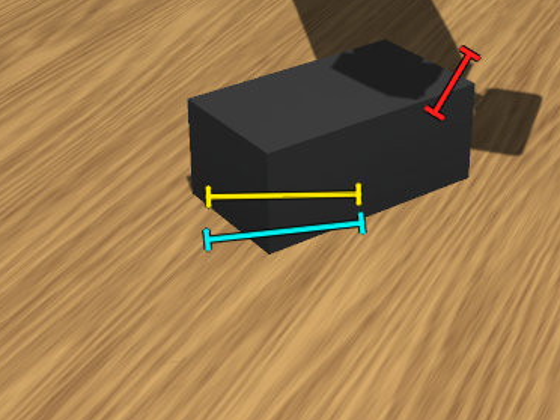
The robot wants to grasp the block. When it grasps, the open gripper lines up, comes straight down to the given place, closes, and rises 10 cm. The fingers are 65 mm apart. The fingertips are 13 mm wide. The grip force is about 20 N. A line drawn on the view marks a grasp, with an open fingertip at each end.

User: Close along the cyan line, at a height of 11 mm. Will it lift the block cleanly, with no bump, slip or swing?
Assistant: No
